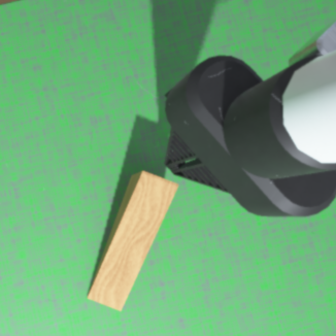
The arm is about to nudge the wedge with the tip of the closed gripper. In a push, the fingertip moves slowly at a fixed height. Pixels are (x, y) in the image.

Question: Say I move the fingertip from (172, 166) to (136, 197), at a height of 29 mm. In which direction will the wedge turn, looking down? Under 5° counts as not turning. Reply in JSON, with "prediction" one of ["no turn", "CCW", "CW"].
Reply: {"prediction": "CCW"}
